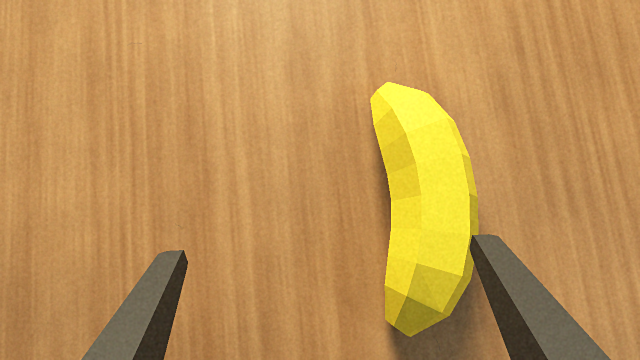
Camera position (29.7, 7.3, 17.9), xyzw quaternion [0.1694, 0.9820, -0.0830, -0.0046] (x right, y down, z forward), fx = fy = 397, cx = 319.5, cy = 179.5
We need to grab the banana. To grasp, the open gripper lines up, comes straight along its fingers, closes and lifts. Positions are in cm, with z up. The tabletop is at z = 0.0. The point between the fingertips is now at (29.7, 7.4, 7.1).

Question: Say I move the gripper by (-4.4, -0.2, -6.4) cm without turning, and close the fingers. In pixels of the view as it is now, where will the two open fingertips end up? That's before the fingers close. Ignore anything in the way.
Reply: (334, 213) and (511, 204)

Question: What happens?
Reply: It's held firmly, and lifts cleanly.
